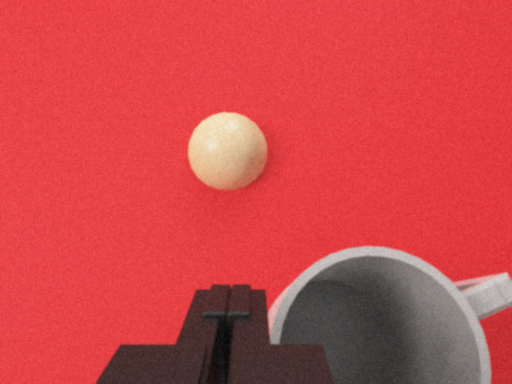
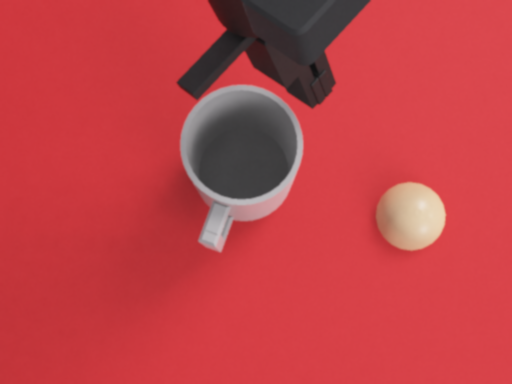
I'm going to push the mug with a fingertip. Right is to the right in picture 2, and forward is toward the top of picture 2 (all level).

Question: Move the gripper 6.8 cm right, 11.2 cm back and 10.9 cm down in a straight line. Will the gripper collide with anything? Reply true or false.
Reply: false
